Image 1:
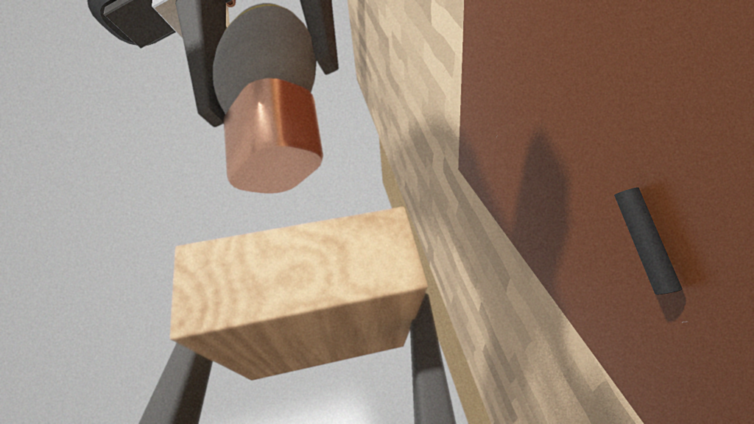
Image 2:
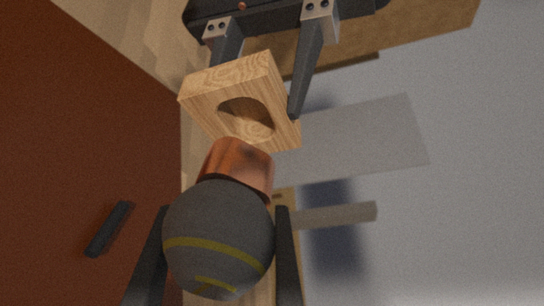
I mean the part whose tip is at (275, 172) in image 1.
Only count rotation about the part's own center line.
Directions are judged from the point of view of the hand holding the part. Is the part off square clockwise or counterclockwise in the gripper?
clockwise
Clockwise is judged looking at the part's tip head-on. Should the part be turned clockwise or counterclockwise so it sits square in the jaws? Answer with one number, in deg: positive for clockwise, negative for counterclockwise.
32
